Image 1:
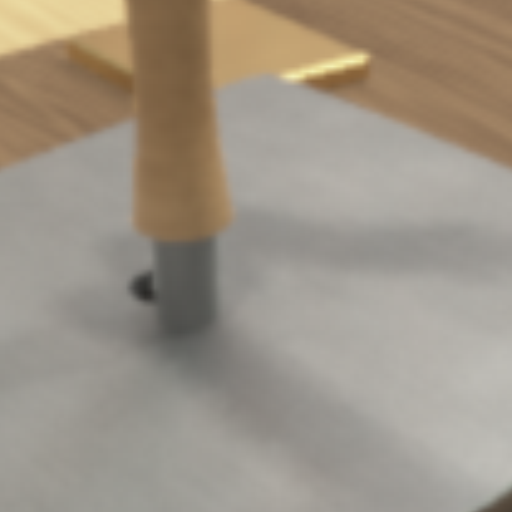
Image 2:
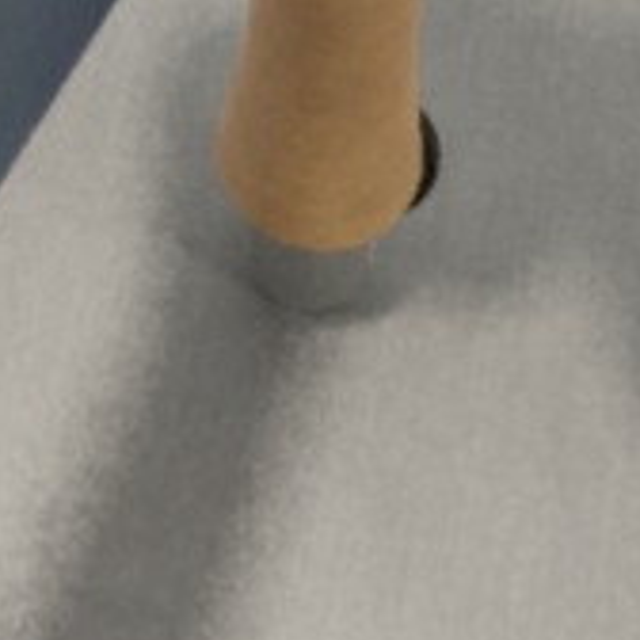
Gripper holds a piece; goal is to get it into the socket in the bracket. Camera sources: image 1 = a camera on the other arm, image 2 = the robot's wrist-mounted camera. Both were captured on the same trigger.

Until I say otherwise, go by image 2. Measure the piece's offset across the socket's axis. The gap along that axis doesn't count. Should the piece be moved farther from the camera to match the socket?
Yes
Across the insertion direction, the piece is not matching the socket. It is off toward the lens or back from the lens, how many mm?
Toward the lens, 8 mm.
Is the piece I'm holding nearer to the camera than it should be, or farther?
It's nearer than it should be.
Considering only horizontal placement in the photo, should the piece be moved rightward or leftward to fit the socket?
It should be moved rightward.
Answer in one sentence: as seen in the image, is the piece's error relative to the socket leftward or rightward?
Its error is leftward.
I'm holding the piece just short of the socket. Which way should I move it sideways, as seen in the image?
Right.
